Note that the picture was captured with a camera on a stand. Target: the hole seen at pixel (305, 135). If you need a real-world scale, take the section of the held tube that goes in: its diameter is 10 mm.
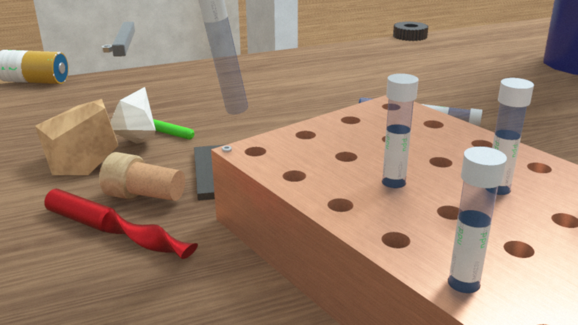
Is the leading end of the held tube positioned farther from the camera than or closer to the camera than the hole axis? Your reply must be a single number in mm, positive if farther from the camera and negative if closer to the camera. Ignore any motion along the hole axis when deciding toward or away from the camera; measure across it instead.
-27.6
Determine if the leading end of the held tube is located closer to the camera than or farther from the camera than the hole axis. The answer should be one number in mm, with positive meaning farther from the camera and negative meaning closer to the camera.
-27.6
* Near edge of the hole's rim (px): [306, 139]
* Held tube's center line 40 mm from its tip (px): [216, 22]
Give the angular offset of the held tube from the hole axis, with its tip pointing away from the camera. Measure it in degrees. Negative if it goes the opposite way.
+3
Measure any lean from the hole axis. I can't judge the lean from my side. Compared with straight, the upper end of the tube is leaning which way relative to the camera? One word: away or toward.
toward
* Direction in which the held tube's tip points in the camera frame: [0.17, 0.85, 0.51]
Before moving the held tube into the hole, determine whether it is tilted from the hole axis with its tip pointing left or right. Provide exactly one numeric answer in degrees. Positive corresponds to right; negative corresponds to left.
+10
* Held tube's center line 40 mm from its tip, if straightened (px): [233, 19]
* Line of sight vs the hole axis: 65°
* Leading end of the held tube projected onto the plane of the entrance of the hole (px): [240, 161]
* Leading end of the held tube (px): [237, 109]
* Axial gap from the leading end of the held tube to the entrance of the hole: 25.7 mm
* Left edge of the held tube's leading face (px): [227, 111]
